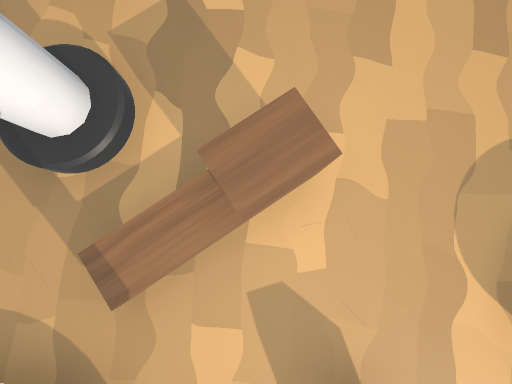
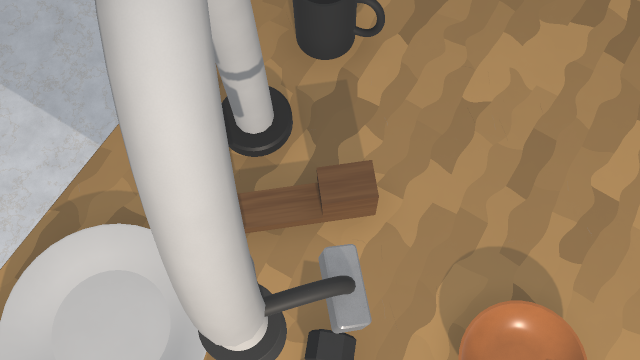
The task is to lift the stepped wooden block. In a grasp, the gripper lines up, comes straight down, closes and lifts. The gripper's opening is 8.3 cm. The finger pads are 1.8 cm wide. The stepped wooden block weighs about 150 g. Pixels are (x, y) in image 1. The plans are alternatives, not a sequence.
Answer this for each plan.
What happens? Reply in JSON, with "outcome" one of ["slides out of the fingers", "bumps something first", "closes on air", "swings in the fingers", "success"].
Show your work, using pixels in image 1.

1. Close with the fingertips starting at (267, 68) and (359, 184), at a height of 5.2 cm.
Way in: clear.
The fingers overlap it by 1.1 cm from their tips.
Width at the pads: 4.3 cm
Once gripped, the pads press on it head-on.
Weight: about 150 g
Center of mass: (232, 188), 5.4 cm horizontally from the middle of where it's gripped
The pads can hold that.
Answer: {"outcome": "success"}

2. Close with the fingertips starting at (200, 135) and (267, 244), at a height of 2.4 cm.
Way in: clear.
The fingers overlap it by 3.9 cm from their tips.
Width at the pads: 4.3 cm
Once gripped, the pads press on it head-on.
Weight: about 150 g
Center of mass: (232, 188), 0.2 cm horizontally from the middle of where it's gripped
The pads can hold that.
Answer: {"outcome": "success"}

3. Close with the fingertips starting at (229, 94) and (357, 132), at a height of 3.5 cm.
Way in: clear.
The fingers overlap it by 2.8 cm from their tips.
They meet a corner or a slope.
That's too steep for friction to hold.
Answer: {"outcome": "slides out of the fingers"}
